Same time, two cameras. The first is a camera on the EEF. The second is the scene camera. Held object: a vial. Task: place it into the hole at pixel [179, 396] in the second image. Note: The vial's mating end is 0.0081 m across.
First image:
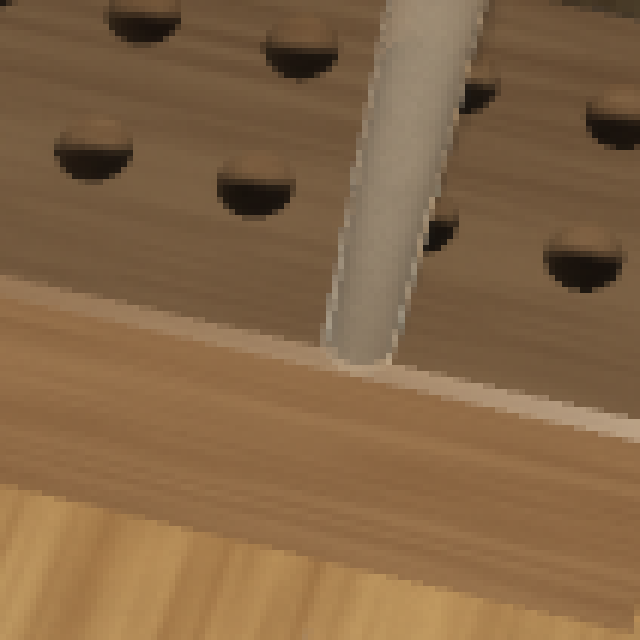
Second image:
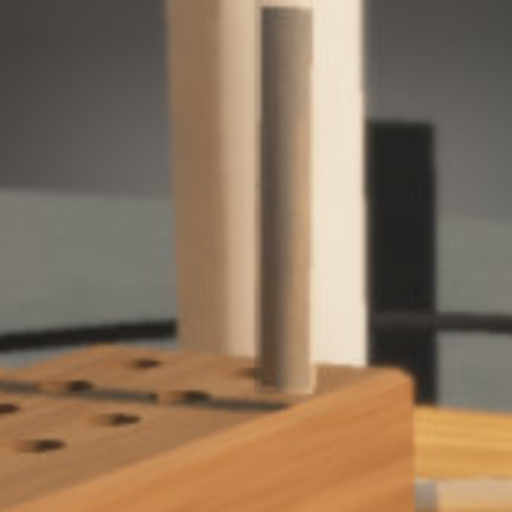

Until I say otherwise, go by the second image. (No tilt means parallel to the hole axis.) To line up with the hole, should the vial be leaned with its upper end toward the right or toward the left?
Its upper end should be leaned toward the left.
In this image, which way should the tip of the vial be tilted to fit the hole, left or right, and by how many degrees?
Right, 2 degrees
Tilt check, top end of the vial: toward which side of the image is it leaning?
Right
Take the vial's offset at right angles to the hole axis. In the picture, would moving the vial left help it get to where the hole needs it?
Yes
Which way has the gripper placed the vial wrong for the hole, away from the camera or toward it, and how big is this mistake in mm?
Toward the camera, 10.3 mm.
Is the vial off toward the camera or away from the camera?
toward the camera
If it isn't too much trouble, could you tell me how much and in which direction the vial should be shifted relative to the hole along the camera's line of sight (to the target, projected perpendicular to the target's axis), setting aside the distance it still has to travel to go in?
10.3 mm away from the camera
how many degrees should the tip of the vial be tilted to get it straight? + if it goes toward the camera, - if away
-9°
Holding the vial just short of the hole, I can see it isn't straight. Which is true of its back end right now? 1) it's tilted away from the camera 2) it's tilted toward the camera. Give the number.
1
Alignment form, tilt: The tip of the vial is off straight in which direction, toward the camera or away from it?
The tip is off straight by 9° toward the camera.
